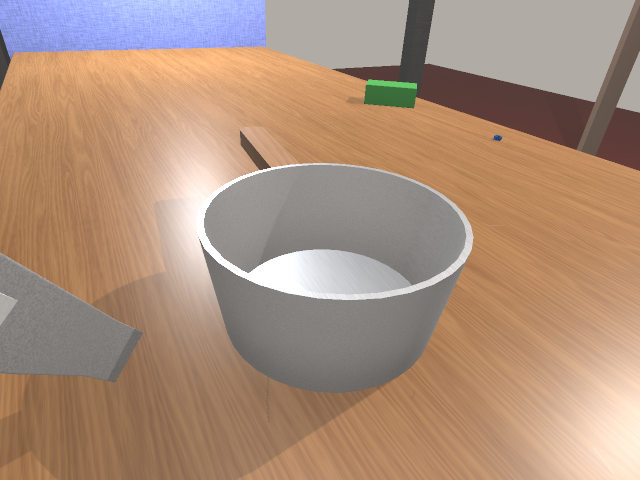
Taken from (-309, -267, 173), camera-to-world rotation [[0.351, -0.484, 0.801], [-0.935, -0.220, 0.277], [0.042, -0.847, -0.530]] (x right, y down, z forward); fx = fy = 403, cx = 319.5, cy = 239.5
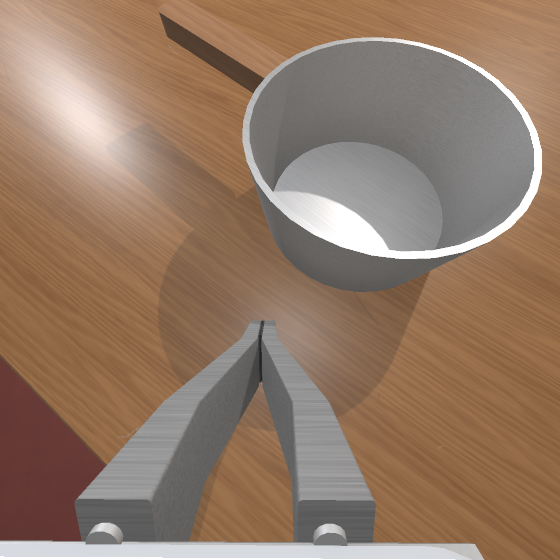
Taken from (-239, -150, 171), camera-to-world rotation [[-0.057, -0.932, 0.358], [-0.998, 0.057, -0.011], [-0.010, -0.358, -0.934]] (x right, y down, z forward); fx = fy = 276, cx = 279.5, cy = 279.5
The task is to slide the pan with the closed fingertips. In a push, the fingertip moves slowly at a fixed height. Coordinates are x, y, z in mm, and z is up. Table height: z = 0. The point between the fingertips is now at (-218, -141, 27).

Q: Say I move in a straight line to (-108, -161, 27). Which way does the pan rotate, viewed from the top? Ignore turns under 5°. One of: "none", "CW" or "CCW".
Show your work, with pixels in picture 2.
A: The push goes from (263, 342) to (288, 171).
In picture 2, it goes mostly up.
The center of mass is at (357, 179).
The push's line passes left of the center of mass.
Pushing up, left of the center of mass, turns it clockwise.
Answer: CW

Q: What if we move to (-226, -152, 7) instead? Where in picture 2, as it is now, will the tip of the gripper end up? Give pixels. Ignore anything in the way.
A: (284, 360)

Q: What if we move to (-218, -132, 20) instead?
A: (247, 345)

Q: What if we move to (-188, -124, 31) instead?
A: (230, 287)
